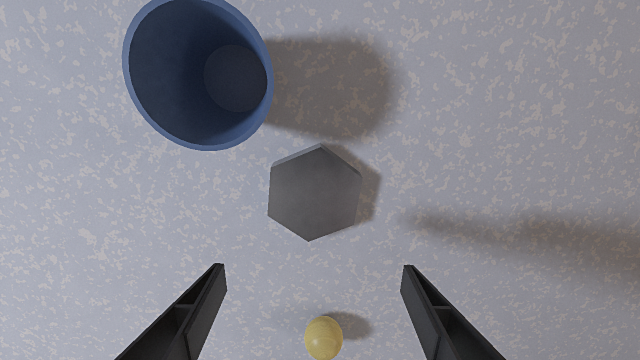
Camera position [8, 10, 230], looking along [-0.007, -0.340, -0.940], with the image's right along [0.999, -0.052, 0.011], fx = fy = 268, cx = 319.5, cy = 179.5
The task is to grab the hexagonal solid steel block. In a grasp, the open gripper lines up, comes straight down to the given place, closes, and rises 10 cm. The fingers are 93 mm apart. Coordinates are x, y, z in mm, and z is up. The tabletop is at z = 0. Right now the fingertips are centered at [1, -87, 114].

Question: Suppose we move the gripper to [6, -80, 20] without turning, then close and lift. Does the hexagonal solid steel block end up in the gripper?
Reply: No

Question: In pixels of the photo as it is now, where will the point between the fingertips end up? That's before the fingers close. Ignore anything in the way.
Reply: [320, 195]

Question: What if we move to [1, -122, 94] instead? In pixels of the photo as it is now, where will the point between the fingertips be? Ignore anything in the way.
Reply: [317, 300]

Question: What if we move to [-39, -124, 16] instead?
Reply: [274, 239]

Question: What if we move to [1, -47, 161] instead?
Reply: [305, 274]

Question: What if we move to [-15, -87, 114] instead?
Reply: [284, 278]

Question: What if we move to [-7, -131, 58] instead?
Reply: [308, 275]

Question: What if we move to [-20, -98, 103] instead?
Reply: [279, 281]

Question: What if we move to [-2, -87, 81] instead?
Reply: [310, 242]

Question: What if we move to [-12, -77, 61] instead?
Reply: [295, 215]
